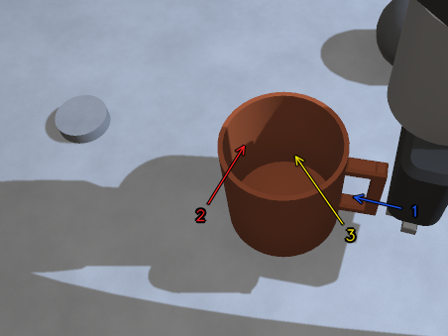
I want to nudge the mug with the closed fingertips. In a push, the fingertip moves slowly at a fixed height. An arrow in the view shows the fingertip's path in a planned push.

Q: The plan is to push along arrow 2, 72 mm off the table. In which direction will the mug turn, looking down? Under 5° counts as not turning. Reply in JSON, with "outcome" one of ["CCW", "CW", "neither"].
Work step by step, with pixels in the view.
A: The push goes from (208, 203) to (244, 146).
In the view, it goes mostly up.
The center of mass is at (291, 183). Projected to the push's height, it's at (291, 158).
The push's line passes left of the center of mass.
Pushing up, left of the center of mass, turns it clockwise.
Answer: {"outcome": "CW"}
